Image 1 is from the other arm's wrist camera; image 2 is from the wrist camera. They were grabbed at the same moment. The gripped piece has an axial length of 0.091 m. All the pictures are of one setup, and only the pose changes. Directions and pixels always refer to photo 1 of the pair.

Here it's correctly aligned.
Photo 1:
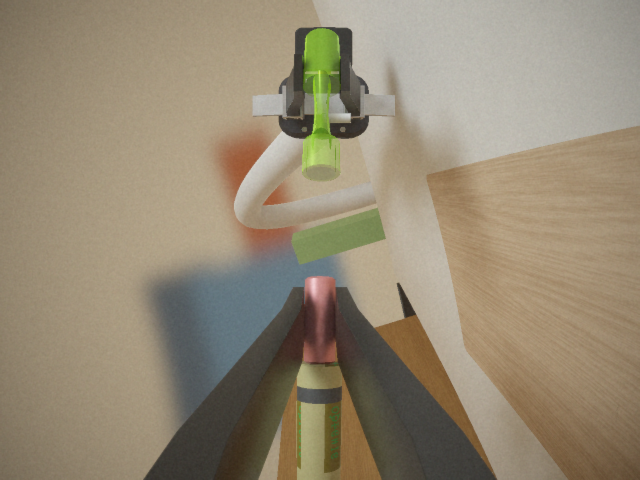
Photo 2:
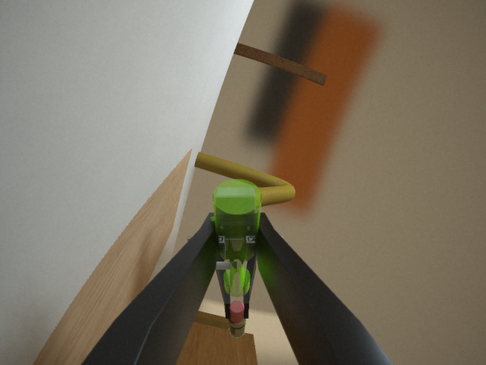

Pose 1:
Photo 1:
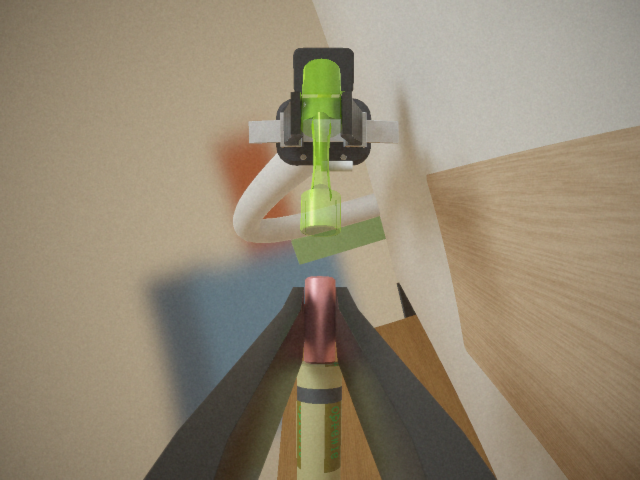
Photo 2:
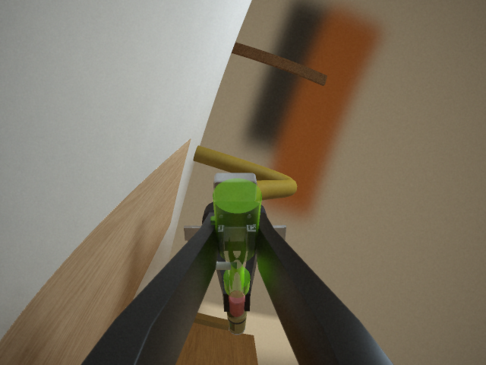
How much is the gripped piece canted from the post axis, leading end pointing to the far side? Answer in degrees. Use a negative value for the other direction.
0

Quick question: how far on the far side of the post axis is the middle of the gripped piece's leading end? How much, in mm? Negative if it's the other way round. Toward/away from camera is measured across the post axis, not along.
-0.2

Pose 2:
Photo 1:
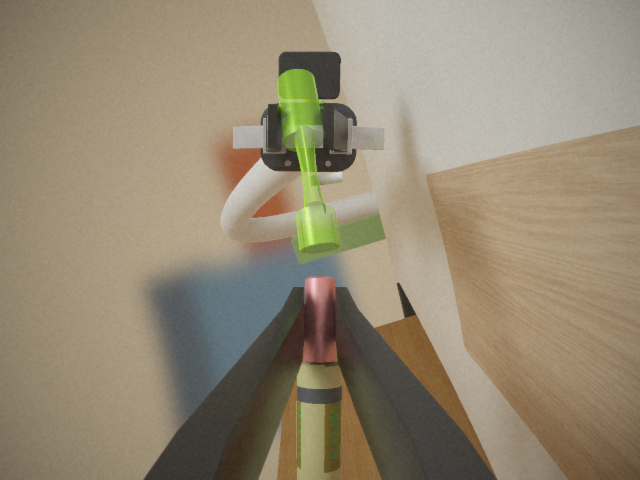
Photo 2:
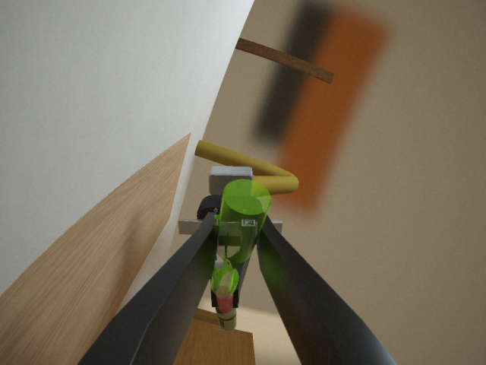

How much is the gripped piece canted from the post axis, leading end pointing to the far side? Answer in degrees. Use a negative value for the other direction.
0

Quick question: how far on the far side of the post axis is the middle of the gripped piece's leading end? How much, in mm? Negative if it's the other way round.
-0.1

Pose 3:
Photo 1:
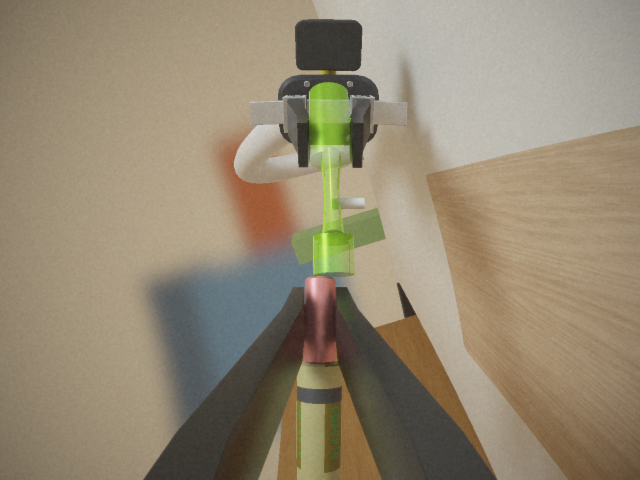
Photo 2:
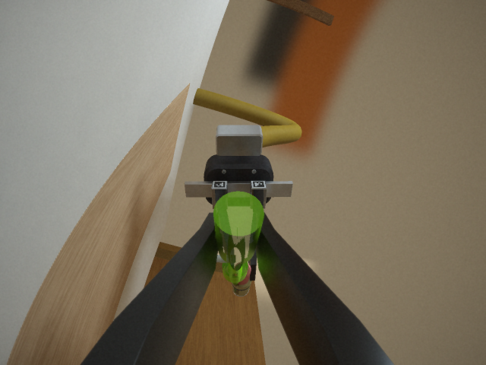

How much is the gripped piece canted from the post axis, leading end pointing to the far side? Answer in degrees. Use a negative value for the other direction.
2

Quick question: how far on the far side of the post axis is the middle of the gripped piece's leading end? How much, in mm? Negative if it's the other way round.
2.1

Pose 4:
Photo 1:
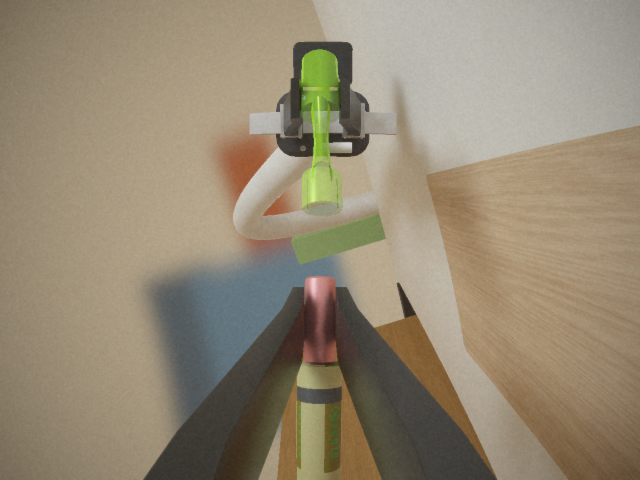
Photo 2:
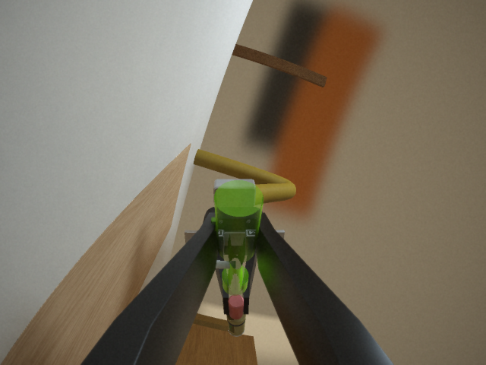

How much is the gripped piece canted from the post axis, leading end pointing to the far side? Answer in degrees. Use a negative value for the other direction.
-2

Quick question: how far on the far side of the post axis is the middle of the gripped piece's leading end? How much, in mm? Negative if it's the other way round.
-1.6
